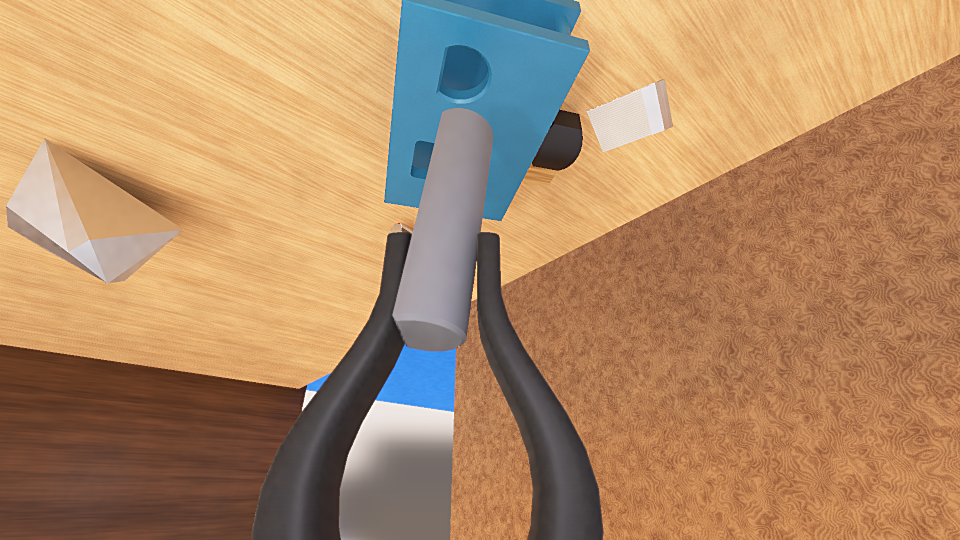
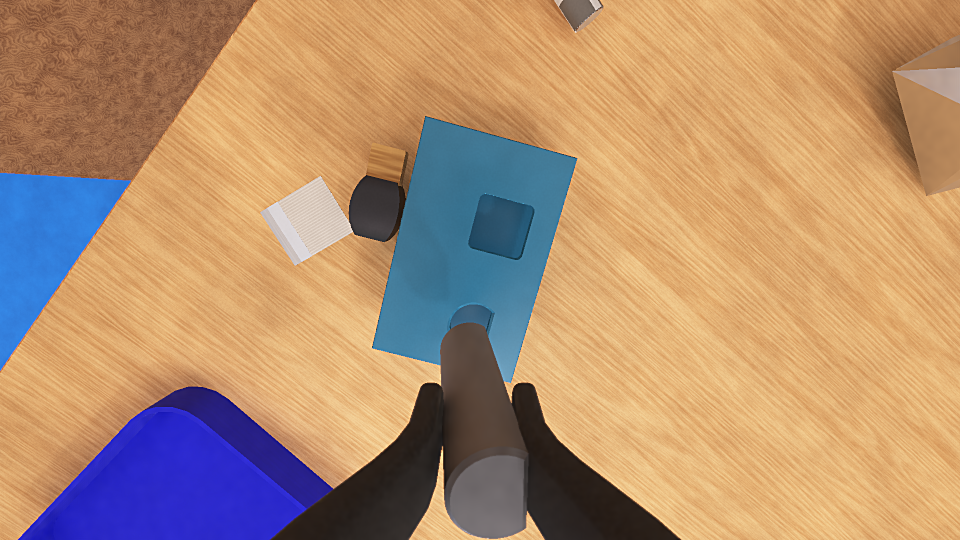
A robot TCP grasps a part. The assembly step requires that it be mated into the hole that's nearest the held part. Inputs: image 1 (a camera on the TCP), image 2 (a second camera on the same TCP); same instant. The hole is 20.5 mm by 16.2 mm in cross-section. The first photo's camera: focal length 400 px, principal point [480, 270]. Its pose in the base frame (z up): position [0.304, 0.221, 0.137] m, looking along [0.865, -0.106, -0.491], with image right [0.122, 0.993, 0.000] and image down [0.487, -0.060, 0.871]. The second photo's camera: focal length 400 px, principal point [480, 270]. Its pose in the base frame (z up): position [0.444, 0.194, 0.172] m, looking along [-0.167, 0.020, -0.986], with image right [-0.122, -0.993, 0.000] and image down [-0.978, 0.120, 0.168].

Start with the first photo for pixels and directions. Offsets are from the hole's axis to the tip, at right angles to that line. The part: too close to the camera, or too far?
Too far
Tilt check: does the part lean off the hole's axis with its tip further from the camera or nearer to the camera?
Further
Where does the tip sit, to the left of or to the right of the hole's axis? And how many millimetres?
1.5 mm right
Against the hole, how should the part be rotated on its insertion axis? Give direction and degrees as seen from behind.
Clockwise 14.8°
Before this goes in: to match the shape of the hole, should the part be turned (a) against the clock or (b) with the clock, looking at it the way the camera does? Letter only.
b
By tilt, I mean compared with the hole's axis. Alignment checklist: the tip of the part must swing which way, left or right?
left
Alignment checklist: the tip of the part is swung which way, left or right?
right
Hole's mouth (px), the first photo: [459, 76]
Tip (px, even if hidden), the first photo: [462, 133]
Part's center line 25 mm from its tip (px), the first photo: [451, 191]
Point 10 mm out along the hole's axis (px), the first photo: [459, 95]
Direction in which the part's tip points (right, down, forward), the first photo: [0.11, -0.85, 0.52]
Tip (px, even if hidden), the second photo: [468, 348]
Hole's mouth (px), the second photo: [473, 328]
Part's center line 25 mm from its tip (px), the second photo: [475, 381]
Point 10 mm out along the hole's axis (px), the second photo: [473, 336]
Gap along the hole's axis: 27.0 mm
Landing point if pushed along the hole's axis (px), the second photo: [470, 325]
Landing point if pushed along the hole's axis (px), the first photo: [464, 79]
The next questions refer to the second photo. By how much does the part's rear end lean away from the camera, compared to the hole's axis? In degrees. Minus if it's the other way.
1.9
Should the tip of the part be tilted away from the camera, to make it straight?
Yes
